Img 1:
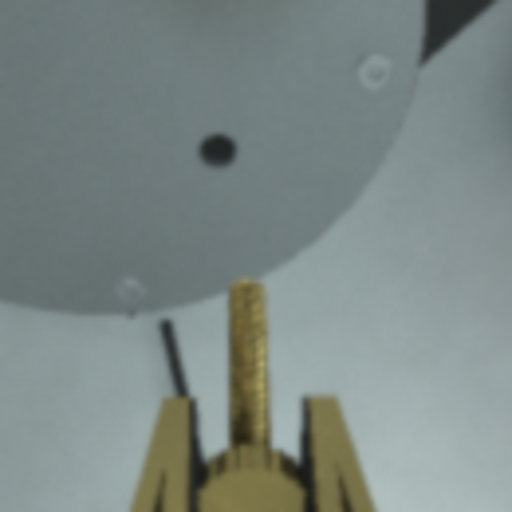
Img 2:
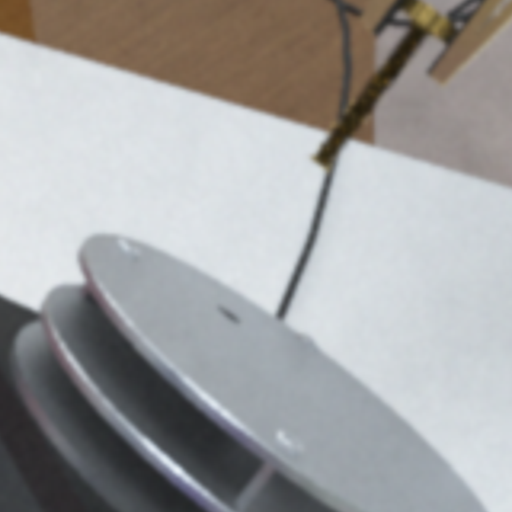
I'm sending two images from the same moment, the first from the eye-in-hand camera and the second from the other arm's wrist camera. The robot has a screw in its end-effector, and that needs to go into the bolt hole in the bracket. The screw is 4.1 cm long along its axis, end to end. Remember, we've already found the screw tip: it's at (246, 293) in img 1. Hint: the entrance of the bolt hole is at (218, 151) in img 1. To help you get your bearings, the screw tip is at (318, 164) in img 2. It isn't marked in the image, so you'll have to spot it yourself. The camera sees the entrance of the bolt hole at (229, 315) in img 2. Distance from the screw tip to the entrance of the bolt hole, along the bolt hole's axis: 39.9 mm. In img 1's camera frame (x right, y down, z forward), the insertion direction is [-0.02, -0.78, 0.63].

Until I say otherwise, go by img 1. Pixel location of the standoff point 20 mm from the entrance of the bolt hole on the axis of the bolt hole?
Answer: (219, 221)
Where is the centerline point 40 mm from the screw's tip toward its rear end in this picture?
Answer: (251, 498)
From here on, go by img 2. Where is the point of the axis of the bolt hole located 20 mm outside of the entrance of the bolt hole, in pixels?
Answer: (280, 246)
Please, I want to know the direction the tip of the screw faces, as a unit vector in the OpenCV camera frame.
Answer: [-0.58, 0.77, 0.28]
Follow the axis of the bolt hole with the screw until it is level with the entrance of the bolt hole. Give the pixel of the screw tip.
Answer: (214, 305)
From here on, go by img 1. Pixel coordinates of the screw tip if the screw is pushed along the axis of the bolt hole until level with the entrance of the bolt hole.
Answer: (241, 143)
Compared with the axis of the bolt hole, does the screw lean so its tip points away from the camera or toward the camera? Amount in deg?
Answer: 0°
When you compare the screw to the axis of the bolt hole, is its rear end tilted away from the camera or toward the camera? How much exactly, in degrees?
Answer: 0°
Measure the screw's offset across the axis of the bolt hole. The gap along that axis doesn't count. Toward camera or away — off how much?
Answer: 1.4 mm toward the camera.
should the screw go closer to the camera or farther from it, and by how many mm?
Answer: farther from the camera, 1.4 mm
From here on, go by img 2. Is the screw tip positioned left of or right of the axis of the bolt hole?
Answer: Left
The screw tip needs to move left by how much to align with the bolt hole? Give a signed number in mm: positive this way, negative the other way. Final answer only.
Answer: -4.2
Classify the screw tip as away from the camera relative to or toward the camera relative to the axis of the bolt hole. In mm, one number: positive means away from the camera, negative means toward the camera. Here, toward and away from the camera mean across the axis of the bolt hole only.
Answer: -1.2
